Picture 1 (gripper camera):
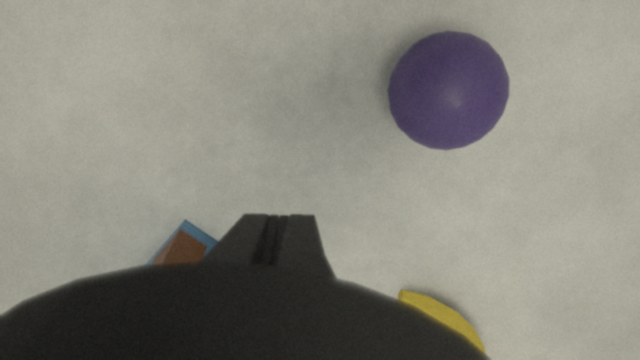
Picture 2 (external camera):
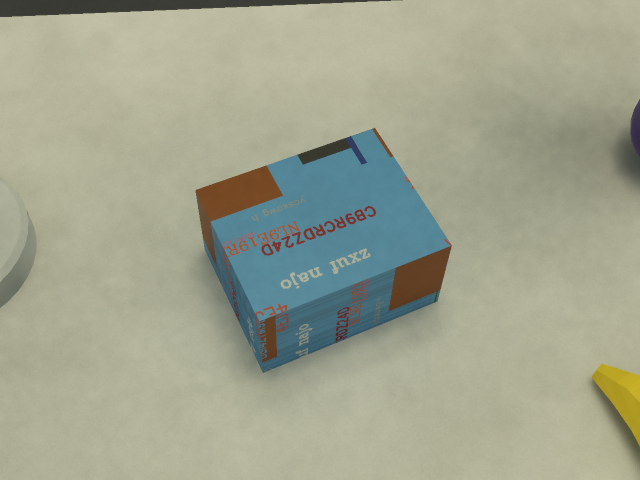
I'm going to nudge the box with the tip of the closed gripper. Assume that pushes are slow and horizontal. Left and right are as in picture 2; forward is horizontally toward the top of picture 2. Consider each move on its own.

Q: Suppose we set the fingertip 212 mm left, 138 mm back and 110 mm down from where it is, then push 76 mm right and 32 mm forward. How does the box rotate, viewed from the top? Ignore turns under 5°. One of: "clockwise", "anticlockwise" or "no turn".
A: no turn

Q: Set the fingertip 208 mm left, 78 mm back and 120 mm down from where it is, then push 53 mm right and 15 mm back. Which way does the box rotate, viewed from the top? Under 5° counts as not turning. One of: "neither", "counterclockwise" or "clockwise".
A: neither

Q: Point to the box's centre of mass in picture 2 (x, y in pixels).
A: (320, 247)

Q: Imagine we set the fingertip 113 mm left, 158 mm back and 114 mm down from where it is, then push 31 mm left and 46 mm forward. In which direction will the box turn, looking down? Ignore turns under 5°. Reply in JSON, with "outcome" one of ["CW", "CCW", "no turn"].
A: {"outcome": "CW"}

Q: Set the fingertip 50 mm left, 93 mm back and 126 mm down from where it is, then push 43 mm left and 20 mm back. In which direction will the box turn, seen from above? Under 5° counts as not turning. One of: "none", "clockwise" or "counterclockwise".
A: clockwise

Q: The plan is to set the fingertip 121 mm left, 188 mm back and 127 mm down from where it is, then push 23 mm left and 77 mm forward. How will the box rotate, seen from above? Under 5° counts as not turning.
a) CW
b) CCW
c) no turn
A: a

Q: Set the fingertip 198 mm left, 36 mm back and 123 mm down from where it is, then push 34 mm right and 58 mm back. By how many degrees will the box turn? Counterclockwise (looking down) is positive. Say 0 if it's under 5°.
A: 25

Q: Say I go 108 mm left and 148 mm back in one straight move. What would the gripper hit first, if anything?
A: Nothing

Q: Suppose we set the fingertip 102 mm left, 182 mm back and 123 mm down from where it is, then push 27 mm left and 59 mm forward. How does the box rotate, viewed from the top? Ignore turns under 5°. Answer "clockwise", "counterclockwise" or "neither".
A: clockwise

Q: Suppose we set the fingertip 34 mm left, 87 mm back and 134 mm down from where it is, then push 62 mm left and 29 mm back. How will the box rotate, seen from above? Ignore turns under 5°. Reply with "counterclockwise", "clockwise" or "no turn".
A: clockwise
